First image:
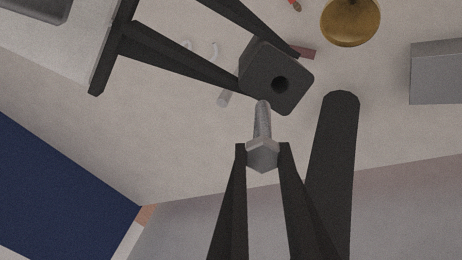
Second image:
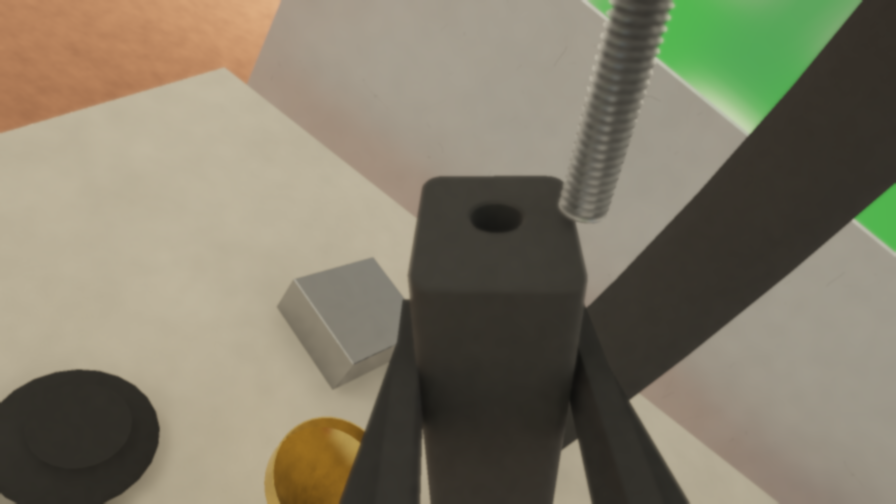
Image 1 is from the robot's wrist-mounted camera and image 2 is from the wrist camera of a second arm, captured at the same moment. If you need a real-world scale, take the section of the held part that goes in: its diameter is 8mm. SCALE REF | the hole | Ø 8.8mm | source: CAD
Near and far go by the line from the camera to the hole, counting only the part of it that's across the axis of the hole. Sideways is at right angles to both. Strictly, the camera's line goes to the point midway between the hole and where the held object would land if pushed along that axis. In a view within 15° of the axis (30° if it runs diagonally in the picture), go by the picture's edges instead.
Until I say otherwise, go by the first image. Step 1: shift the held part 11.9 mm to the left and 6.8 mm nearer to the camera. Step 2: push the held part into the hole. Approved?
No. That move goes the wrong way. Swing the held part's rear end 6° to the right and 4° nearer to the camera, pivoting on its tip. Shift the held part 11.9 mm to the right and 6.8 mm nearer to the camera. Then push it straight in.
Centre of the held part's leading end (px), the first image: (262, 106)
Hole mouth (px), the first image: (279, 84)
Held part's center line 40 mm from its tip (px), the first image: (262, 146)
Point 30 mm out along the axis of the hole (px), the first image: (289, 102)
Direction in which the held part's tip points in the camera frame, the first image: [0.09, -0.47, 0.88]
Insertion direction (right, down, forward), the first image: [0.02, -0.38, 0.93]
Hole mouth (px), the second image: (496, 215)
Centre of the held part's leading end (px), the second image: (582, 210)
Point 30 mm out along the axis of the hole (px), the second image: (500, 28)
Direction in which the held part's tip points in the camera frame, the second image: [-0.09, 0.78, 0.62]
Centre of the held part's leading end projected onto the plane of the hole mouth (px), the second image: (581, 220)
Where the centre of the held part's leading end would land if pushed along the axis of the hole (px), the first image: (262, 105)
